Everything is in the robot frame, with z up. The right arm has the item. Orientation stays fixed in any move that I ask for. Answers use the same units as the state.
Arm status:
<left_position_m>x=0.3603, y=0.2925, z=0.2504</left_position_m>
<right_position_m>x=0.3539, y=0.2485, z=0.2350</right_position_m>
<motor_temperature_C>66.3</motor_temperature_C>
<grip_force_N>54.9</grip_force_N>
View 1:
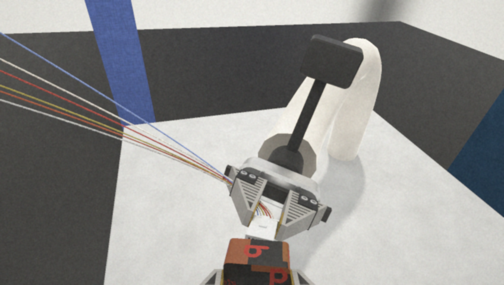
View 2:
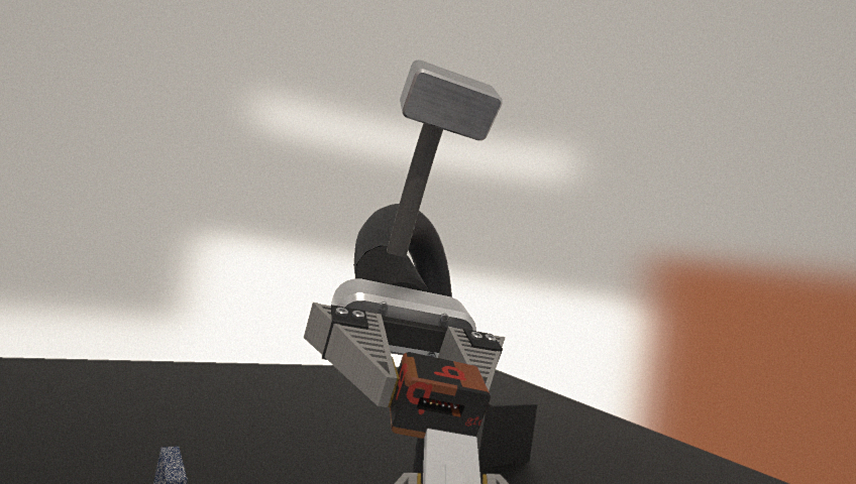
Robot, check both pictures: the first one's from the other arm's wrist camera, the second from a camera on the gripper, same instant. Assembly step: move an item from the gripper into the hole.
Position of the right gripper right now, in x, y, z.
x=0.3539, y=0.2485, z=0.2350

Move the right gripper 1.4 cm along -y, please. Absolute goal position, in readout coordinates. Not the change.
x=0.3539, y=0.2345, z=0.2350
